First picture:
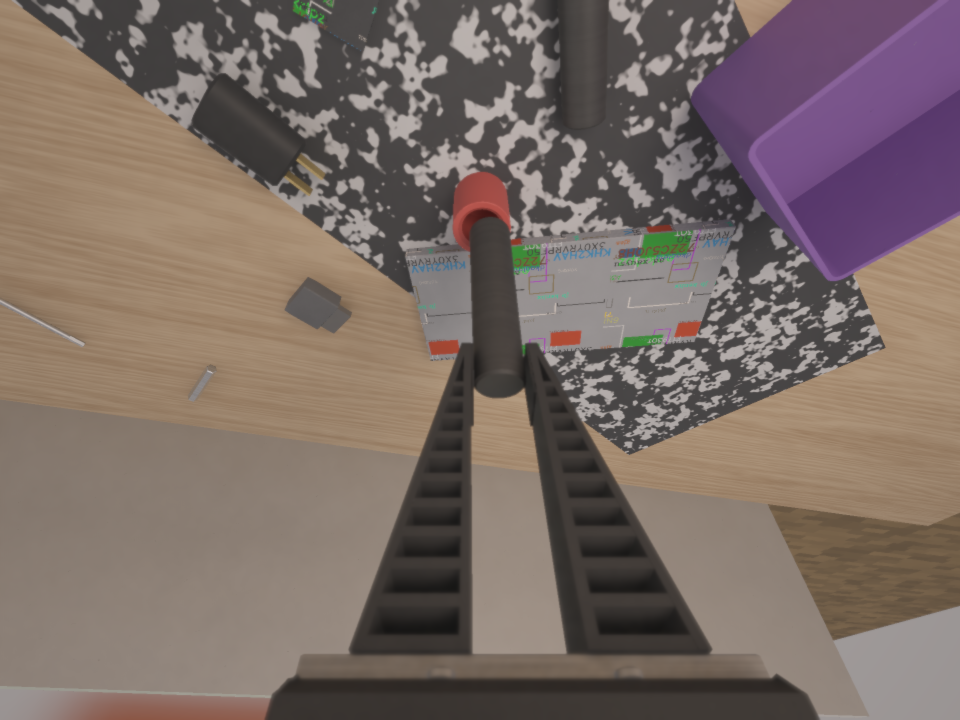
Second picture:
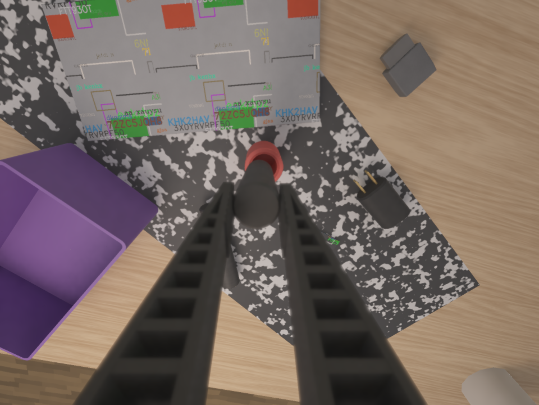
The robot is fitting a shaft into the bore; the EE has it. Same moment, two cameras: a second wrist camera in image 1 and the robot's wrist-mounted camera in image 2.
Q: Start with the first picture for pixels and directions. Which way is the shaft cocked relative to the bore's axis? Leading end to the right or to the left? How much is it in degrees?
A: Left, 1 degree
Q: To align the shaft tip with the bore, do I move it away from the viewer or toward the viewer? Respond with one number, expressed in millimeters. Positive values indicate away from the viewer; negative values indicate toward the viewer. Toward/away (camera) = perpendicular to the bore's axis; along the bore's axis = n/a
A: 2
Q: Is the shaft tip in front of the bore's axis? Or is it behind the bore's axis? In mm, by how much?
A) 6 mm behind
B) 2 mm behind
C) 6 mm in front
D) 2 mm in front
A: D
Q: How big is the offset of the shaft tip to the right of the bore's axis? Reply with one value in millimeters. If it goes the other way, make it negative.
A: 4
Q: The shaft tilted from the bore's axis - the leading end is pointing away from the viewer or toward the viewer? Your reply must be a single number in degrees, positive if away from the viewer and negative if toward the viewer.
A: -8
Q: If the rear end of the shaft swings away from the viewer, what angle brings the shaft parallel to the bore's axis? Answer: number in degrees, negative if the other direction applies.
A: -8
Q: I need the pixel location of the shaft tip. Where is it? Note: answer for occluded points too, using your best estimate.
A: [489, 232]
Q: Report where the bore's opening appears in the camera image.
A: [481, 229]
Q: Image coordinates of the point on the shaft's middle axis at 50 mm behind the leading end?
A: [494, 305]
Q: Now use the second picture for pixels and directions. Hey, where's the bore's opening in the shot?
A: [264, 167]
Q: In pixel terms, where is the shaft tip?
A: [259, 173]
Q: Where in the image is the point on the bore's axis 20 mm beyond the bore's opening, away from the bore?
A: [264, 174]
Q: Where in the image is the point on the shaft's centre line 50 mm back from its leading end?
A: [258, 186]
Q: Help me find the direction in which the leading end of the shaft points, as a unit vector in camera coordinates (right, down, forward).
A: [0.00, -0.26, 0.96]
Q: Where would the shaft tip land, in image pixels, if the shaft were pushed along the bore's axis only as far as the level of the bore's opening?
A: [259, 170]
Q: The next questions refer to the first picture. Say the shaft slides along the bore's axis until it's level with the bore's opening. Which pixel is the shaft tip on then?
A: [489, 225]
